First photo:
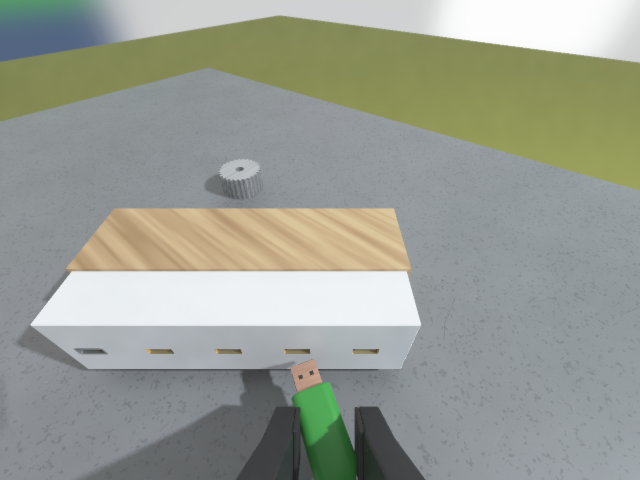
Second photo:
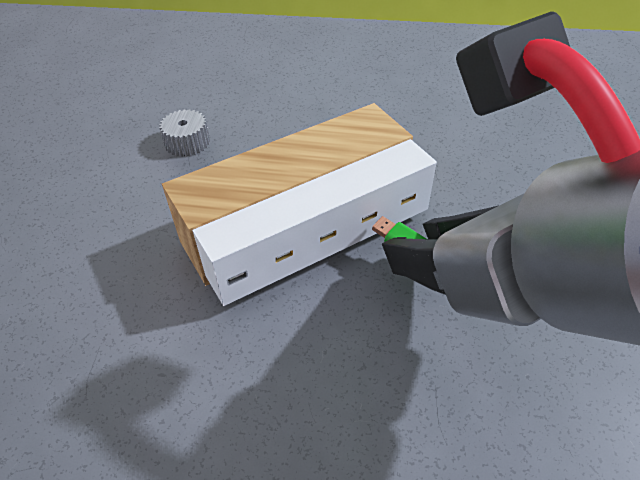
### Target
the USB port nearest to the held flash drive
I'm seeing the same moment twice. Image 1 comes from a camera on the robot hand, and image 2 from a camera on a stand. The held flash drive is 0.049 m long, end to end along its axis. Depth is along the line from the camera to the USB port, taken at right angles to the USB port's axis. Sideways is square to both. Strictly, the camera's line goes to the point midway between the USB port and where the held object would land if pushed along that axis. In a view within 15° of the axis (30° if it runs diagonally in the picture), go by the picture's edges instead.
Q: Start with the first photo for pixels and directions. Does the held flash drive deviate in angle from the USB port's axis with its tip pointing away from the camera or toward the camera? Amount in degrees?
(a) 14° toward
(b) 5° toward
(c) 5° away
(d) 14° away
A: b
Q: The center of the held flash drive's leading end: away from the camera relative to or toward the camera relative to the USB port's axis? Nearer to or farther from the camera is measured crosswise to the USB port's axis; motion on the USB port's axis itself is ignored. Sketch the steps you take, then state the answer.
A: The first photo: tip at (302, 364), USB port at (297, 351)
The second photo: tip at (377, 222), USB port at (369, 217)
Let g be the gap along the axis, d the offset away from the first photo's camera, and s the offset to the right in the first photo
s ≈ 2.9 mm
In the first photo it looks 5.7 mm out along the axis: 0.91 g + 0.42 d = 5.7
In the second photo it looks 1.1 mm across the axis (right is positive): -0.57 d + 0.82 s = 1.1
Solving: g = 5.2 mm, d = 2.2 mm
Answer: away
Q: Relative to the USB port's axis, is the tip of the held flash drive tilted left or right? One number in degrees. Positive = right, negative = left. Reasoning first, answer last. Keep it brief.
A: Tip at (302, 364)
30 mm back along its center line: (324, 434)
If it were straight, that would be at (299, 438)
The difference has a component of 25.8 px right
At about 2.43 px/mm, that's 25.8 / 2.43 = 10.6 mm
Its rear end leans asin(10.6 / 30) = 21° that way, so its tip points left
Answer: -21
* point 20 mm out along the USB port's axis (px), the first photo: (294, 395)
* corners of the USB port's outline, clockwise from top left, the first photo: (283, 348), (310, 348), (310, 353), (284, 353)
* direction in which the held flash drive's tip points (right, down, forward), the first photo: [-0.35, -0.73, 0.59]
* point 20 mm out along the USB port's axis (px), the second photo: (386, 235)
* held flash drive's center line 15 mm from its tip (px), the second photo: (395, 234)
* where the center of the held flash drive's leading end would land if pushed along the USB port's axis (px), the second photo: (372, 218)
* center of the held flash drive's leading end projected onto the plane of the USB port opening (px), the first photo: (302, 353)
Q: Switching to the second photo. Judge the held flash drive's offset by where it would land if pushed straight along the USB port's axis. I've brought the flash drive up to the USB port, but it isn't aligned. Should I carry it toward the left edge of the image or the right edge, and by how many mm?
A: The left edge, 1.1 mm
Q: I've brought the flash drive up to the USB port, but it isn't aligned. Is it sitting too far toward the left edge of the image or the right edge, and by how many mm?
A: The right edge, 1.1 mm
